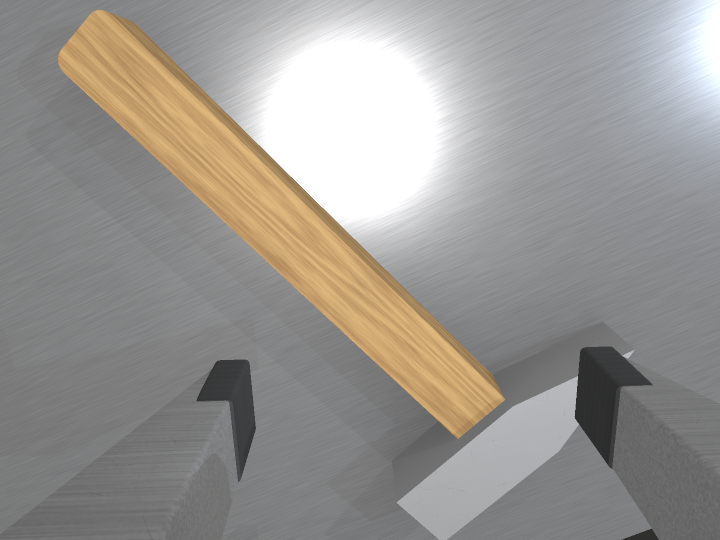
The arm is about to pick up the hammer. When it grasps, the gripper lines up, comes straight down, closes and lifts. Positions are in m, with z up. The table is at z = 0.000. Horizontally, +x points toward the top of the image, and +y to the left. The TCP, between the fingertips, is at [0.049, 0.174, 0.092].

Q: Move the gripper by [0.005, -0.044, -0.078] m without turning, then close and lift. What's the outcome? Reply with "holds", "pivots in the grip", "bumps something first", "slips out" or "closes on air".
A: bumps something first

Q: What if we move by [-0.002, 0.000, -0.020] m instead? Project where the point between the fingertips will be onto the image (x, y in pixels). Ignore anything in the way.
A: [407, 361]

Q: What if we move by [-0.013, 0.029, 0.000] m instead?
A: [298, 437]
